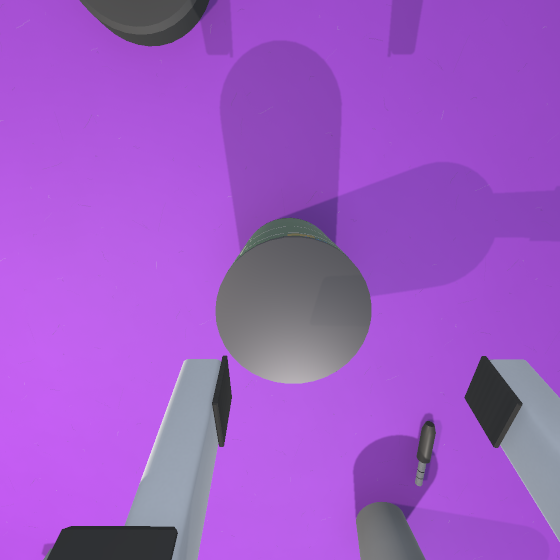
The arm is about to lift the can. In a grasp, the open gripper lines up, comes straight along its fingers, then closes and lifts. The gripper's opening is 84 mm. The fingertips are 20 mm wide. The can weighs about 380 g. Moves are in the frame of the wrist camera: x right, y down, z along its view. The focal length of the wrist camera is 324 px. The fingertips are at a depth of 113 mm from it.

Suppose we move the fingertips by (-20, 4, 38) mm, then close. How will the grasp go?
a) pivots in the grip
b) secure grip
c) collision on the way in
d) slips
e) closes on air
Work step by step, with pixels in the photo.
Open fingertips: (199, 361) and (380, 362)
Their height above the table: 119 mm
Way in: clear.
Between the pads: nothing. They close 6 mm short of it.
Answer: e
